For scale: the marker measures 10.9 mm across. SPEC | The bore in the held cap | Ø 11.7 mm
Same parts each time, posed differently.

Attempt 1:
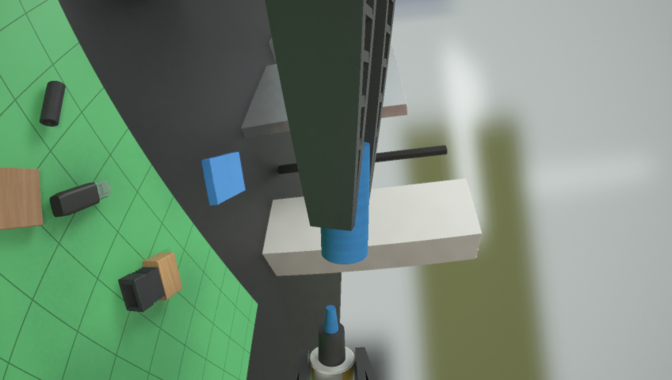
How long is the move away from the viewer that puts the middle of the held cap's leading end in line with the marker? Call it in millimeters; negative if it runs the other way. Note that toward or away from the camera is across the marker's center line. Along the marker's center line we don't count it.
+1.4

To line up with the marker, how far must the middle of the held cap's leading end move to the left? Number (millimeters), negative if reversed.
+4.9
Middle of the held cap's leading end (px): (344, 253)
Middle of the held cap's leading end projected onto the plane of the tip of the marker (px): (344, 309)
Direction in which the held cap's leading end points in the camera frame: [0.01, 0.96, 0.28]

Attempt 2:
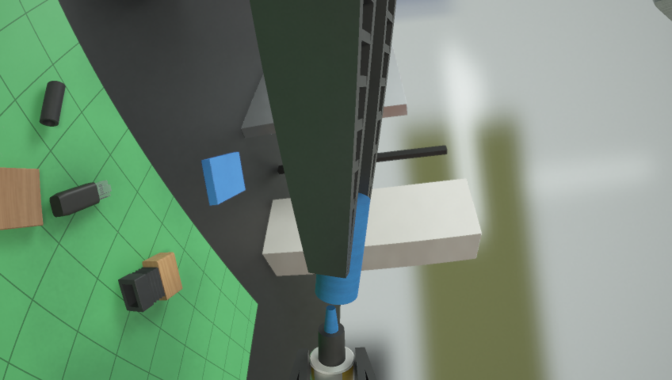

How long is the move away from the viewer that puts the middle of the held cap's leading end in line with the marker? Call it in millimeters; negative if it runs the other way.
-1.2

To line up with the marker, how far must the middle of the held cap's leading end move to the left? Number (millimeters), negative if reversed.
+2.1
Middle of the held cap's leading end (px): (336, 293)
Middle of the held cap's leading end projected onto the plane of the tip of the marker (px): (336, 305)
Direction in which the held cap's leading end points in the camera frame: [-0.09, 0.96, 0.27]

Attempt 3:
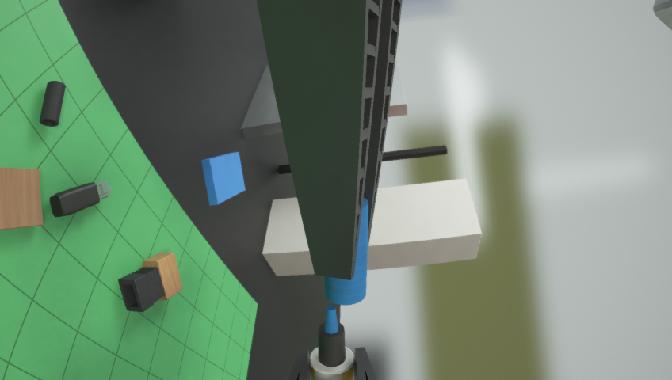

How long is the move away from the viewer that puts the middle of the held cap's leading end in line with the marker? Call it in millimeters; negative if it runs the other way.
-5.3

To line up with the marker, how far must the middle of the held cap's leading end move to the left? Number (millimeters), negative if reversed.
+5.4
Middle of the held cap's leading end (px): (345, 293)
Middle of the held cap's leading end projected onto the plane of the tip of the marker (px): (345, 299)
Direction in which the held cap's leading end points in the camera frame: [0.01, 0.96, 0.28]

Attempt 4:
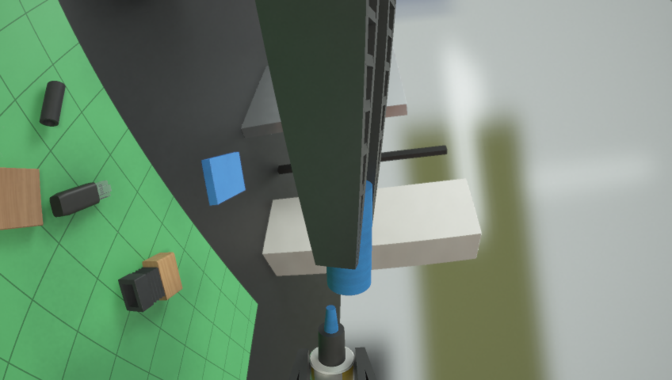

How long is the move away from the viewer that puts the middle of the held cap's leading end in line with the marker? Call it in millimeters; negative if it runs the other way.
-0.4

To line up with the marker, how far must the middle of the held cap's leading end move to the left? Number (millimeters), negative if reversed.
+6.5
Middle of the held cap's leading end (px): (349, 282)
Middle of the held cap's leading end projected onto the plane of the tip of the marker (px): (348, 306)
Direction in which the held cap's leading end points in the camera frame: [0.03, 0.93, 0.35]

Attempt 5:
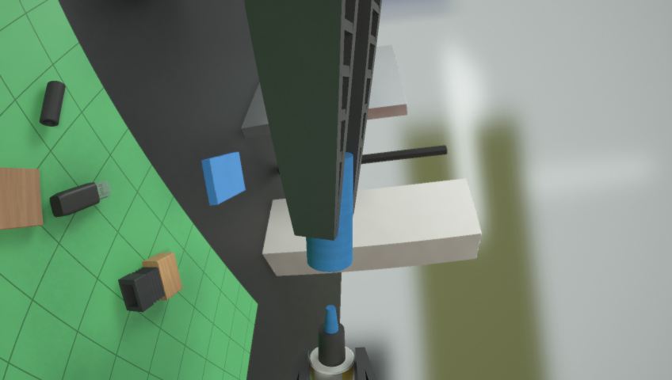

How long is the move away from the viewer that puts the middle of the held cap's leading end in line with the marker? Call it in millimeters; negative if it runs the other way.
0.0

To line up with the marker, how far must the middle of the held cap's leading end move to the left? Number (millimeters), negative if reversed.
0.0
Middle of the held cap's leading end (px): (329, 261)
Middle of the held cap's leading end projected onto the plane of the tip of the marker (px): (330, 307)
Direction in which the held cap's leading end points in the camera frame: [0.01, 0.96, 0.28]

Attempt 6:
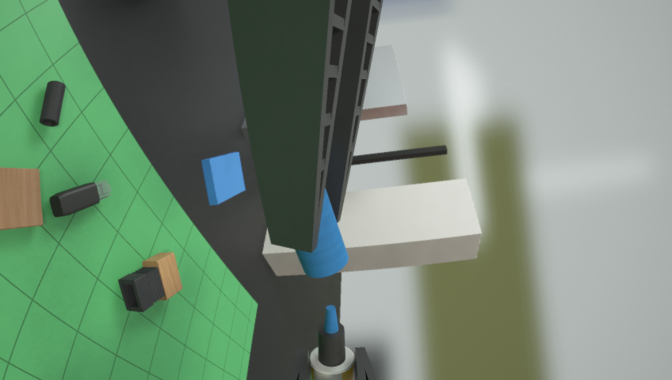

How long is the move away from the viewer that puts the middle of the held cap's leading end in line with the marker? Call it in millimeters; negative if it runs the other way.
+3.7

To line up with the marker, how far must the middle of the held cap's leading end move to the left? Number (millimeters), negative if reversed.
-1.2
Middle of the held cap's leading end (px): (326, 263)
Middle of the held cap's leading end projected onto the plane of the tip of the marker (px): (327, 313)
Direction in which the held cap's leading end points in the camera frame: [0.29, 0.89, 0.36]

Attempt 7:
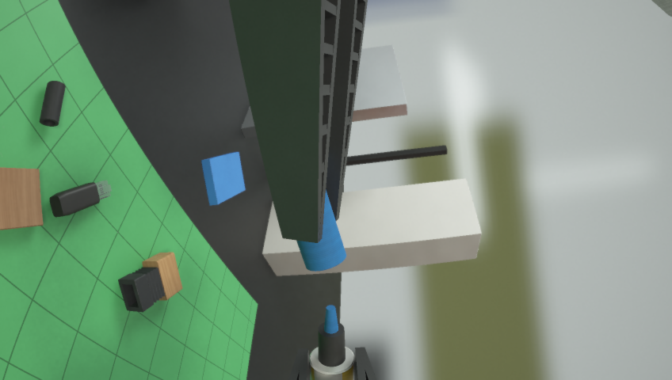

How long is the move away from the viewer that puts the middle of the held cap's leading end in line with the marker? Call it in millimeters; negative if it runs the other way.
-7.3

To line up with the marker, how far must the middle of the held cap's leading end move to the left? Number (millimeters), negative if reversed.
-1.2
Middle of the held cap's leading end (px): (326, 261)
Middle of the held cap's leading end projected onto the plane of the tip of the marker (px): (327, 296)
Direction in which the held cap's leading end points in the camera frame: [0.29, 0.94, 0.18]

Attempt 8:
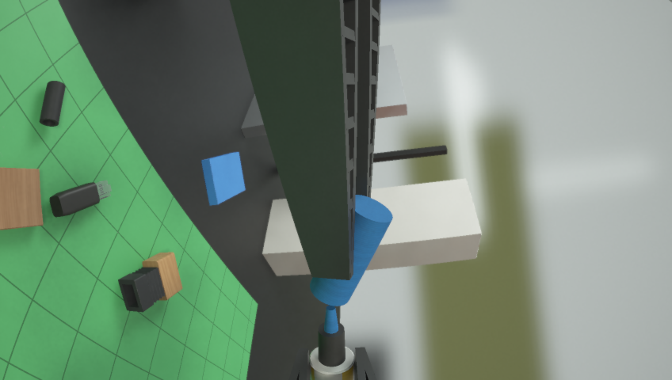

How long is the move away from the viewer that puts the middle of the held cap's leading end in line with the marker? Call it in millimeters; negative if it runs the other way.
-1.7

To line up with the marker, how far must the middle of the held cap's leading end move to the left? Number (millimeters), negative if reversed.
-0.2
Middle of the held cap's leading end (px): (329, 291)
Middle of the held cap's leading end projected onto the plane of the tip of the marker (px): (330, 305)
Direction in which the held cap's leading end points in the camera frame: [-0.35, 0.85, 0.39]
